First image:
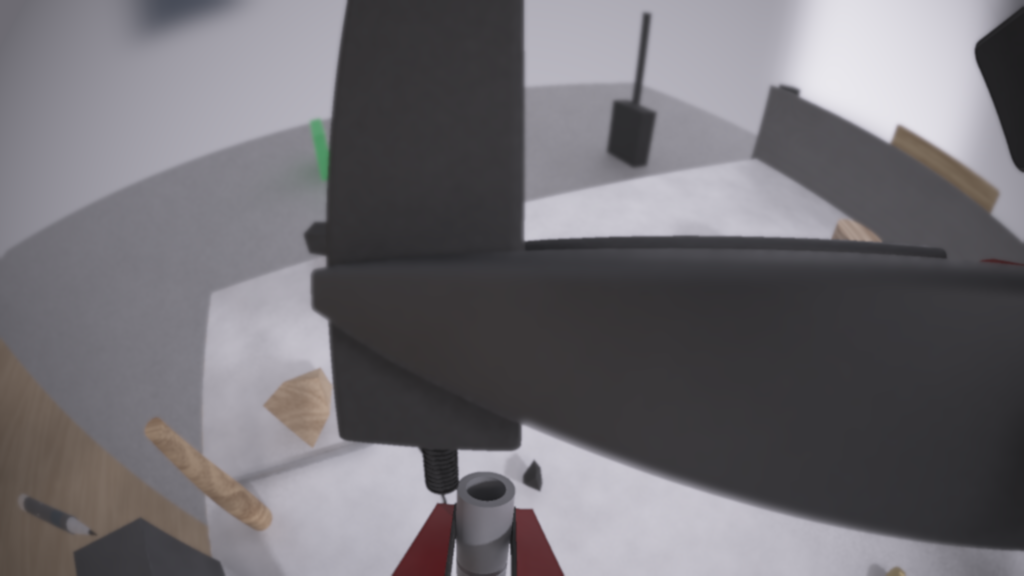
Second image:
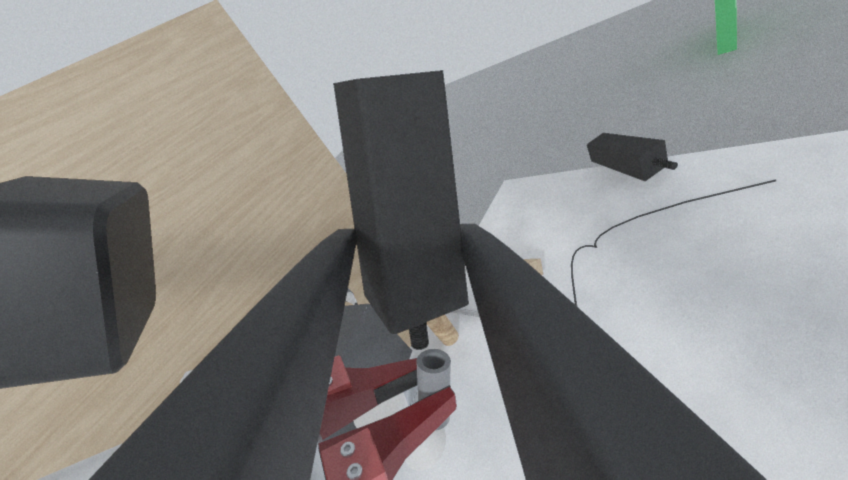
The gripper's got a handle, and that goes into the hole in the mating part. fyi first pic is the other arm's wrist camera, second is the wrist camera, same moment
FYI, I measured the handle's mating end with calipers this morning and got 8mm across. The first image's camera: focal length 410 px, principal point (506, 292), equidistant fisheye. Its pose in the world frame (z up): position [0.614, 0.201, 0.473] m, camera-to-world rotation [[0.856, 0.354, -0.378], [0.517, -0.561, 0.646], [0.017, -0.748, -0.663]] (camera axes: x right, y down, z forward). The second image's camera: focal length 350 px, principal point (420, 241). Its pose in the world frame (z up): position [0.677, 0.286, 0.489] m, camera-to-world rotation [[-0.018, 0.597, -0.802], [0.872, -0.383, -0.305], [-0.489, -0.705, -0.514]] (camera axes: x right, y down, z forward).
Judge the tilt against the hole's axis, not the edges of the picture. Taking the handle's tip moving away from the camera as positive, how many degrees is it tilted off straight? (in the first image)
4°

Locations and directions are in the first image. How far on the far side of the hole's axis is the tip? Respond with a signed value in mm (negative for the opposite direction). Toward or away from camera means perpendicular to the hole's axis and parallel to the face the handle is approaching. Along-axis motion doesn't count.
-0.5

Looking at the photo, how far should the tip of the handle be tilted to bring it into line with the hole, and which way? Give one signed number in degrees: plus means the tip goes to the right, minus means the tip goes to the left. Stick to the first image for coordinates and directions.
-2°

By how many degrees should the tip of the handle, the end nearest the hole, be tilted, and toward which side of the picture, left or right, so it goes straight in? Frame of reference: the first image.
2° to the left
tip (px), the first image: (442, 484)
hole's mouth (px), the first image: (486, 488)
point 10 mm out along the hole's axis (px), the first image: (488, 454)
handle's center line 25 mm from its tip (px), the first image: (437, 391)
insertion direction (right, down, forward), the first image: [-0.07, 0.98, 0.20]
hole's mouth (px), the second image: (433, 360)
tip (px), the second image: (420, 344)
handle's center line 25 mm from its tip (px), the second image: (413, 294)
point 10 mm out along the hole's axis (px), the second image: (433, 340)
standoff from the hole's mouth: 1.1 mm
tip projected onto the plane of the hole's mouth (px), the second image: (420, 346)
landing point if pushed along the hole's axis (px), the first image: (442, 488)

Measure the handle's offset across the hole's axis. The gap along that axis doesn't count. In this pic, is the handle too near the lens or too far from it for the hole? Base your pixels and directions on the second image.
Too far
